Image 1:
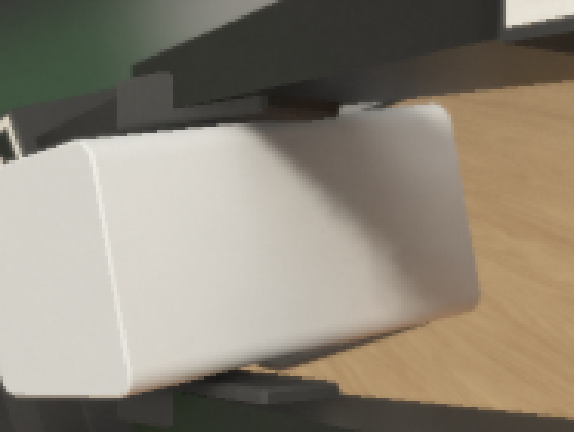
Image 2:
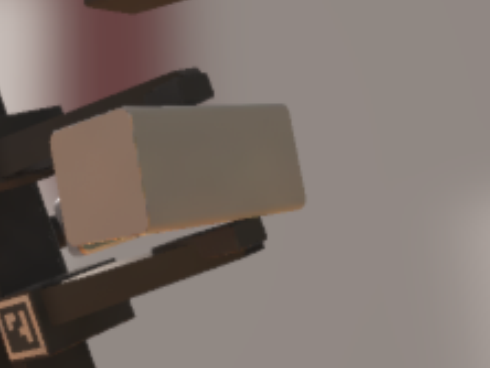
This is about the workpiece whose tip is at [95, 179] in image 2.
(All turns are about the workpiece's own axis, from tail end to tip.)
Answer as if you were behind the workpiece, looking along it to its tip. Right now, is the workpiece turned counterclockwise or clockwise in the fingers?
Counterclockwise
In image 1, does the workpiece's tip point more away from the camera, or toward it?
Away
